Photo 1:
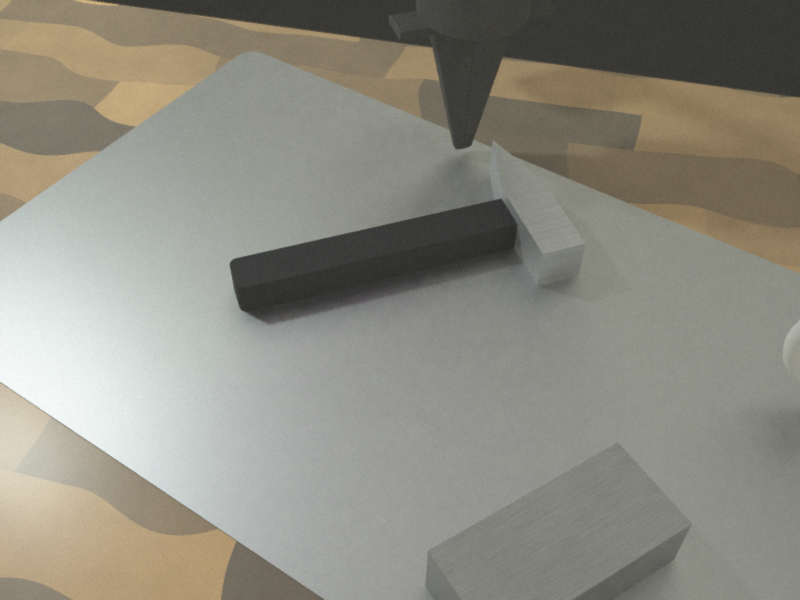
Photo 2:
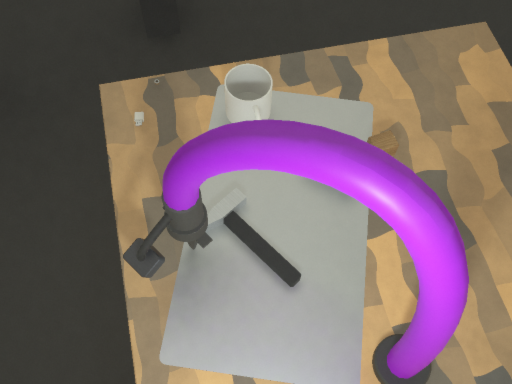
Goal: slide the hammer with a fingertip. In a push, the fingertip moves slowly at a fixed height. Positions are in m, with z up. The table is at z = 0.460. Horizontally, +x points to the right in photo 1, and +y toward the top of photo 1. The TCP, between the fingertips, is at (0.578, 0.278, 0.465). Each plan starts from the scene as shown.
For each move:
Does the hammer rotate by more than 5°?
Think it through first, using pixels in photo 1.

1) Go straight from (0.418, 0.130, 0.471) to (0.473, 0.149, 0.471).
Center of mass: (516, 221)
Path: (189, 302) to (291, 278)
Looking along the push, its line passes 0.001 m right of the center of mass.
That leaves almost no lever to turn it.
Answer: No

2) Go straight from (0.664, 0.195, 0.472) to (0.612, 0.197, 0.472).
Center of mass: (516, 221)
Path: (610, 225) to (525, 221)
Looking along the push, its line passes 0.002 m right of the center of mass.
That leaves almost no lever to turn it.
Answer: No

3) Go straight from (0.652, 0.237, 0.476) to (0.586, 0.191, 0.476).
Center of mass: (516, 221)
Path: (582, 174) to (483, 223)
Looking along the push, its line passes 0.008 m right of the center of mass.
Pushing on the right turns it counterclockwise.
Answer: Yes

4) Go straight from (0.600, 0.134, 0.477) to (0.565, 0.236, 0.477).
Center of mass: (516, 221)
Path: (515, 291) to (446, 173)
Looking along the push, its line passes 0.026 m left of the center of mass.
Pushing on the left turns it clockwise.
Answer: Yes

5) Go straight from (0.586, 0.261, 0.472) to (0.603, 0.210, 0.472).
Center of mass: (516, 221)
Path: (475, 155) to (508, 207)
Looking along the push, its line passes 0.001 m left of the center of mass.
The fingertip meets that side 74° from head-on, so it slides along it, and the force ends up left of the center of mass.
That turns it clockwise.
Answer: Yes

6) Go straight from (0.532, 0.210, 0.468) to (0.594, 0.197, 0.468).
Center of mass: (516, 221)
Path: (393, 211) to (494, 226)
Looking along the push, its line passes 0.001 m right of the center of mass.
The fingertip meets that side 59° from head-on, so it slides along it, and the force ends up right of the center of mass.
That turns it counterclockwise.
Answer: Yes

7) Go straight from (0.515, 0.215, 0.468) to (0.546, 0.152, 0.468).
Center of mass: (516, 221)
Path: (366, 205) to (416, 279)
Looking along the push, its line passes 0.074 m right of the center of mass.
Pushing on the right turns it counterclockwise.
Answer: Yes

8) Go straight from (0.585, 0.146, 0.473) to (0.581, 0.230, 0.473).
Center of mass: (516, 221)
Path: (486, 281) to (471, 185)
Looking along the push, its line passes 0.024 m left of the center of mass.
Pushing on the left turns it clockwise.
Answer: Yes
